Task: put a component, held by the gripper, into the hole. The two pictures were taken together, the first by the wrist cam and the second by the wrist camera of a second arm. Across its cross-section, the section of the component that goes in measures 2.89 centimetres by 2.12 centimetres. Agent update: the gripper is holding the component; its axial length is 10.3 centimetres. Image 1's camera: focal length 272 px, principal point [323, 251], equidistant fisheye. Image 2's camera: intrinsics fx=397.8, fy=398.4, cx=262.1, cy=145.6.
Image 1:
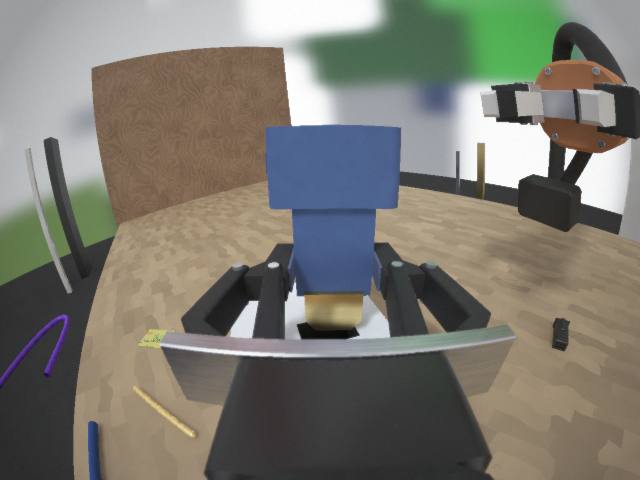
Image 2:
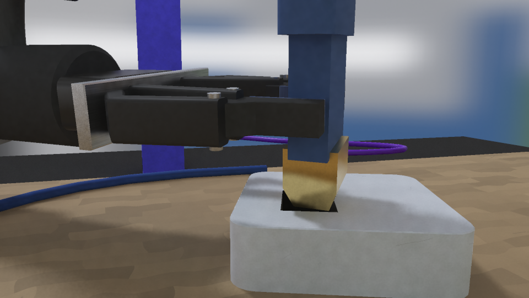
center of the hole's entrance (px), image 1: [326, 330]
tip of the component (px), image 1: [332, 322]
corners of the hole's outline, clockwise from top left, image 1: [296, 324], [346, 312], [360, 335], [304, 350]
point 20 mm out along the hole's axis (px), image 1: [323, 300]
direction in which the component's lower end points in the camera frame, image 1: [0.01, 0.92, 0.39]
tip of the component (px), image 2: [316, 199]
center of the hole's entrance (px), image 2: [307, 200]
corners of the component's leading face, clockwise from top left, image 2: [305, 189], [337, 193], [328, 210], [293, 206]
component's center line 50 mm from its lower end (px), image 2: [319, 80]
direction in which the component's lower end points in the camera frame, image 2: [0.01, 0.97, 0.25]
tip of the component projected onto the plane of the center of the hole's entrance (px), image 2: [316, 203]
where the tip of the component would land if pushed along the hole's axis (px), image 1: [333, 324]

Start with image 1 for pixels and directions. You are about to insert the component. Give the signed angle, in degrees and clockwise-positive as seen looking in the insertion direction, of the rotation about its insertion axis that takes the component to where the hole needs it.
-15°

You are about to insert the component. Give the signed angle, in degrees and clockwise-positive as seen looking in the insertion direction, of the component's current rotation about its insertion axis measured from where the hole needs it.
+15°

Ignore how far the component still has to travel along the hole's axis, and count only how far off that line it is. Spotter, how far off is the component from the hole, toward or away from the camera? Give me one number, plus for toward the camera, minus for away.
-4.2 mm

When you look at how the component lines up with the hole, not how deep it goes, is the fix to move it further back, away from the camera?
No

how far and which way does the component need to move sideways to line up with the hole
3.8 mm left

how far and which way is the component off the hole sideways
3.8 mm right

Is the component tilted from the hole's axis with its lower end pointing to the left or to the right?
left

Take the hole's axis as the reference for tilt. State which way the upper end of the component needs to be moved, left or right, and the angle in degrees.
Left, 5 degrees

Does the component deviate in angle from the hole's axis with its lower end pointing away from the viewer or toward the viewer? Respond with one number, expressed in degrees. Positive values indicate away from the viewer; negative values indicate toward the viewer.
-1
